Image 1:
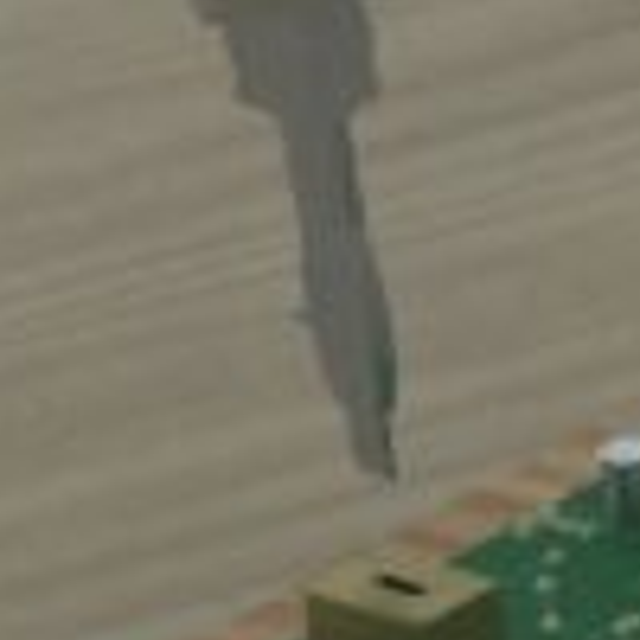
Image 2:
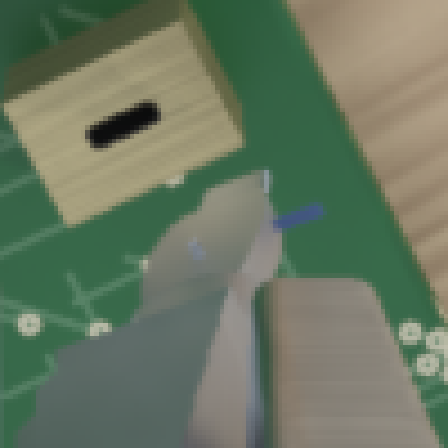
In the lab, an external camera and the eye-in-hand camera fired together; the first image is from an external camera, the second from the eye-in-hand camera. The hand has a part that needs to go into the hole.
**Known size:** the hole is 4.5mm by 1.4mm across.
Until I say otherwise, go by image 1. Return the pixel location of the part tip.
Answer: (376, 471)
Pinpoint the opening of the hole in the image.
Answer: (401, 585)
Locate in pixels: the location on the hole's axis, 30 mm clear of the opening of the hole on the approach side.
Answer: (361, 221)
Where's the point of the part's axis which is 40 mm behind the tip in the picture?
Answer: (295, 19)
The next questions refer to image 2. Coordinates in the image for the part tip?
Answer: (238, 185)
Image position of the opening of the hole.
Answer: (123, 125)
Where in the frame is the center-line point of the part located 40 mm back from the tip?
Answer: (153, 439)
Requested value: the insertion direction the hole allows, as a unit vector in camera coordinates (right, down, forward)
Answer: [0.00, -0.28, 0.96]
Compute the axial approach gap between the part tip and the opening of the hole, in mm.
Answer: 6.6 mm
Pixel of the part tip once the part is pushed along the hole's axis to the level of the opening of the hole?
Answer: (234, 145)
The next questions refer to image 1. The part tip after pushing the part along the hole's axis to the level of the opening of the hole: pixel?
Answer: (385, 549)
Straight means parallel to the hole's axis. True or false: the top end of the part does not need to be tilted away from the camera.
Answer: False
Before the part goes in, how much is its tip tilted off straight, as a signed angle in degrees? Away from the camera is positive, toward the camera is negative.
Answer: +9°
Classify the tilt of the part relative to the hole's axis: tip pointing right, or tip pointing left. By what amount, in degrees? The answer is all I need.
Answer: right, 3 deg
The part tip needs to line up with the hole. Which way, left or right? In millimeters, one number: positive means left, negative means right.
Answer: -0.9
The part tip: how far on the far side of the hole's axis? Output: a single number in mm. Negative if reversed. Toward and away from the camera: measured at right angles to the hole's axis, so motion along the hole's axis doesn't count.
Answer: 6.7
